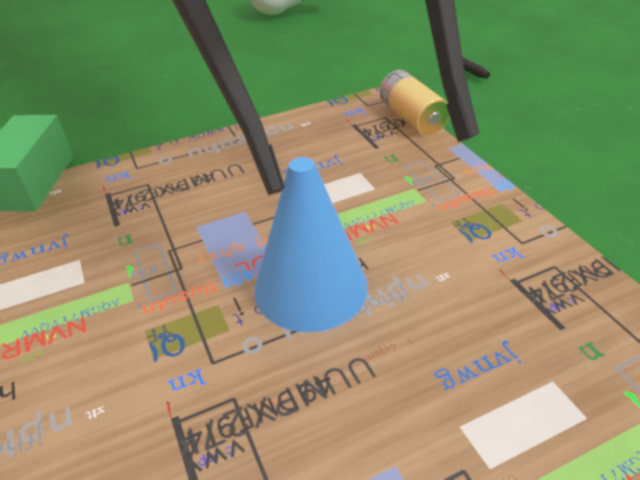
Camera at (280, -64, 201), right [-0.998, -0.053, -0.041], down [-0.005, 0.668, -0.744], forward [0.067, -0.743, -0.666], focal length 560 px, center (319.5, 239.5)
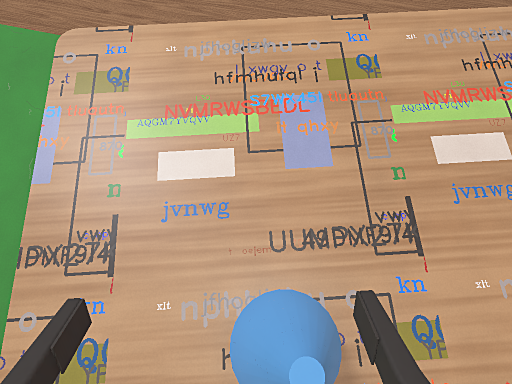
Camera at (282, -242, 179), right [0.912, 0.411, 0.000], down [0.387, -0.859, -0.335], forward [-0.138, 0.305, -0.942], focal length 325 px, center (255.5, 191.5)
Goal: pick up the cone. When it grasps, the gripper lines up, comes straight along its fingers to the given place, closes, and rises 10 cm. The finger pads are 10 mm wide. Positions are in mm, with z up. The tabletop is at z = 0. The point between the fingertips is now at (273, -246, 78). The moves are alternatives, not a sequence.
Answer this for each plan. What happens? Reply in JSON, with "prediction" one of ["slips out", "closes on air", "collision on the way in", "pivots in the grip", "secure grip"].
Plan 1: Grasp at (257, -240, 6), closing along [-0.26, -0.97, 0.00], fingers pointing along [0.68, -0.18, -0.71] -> {"prediction": "closes on air"}
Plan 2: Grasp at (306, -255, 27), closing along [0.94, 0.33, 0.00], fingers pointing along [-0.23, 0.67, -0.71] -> {"prediction": "secure grip"}
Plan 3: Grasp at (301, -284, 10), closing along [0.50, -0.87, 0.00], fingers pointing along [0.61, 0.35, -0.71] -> {"prediction": "collision on the way in"}
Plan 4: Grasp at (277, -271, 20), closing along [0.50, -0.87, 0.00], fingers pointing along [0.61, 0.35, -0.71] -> {"prediction": "closes on air"}
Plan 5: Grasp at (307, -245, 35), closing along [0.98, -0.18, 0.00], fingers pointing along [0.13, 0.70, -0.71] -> {"prediction": "secure grip"}
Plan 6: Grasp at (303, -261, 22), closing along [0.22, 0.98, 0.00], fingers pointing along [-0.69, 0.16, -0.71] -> {"prediction": "secure grip"}
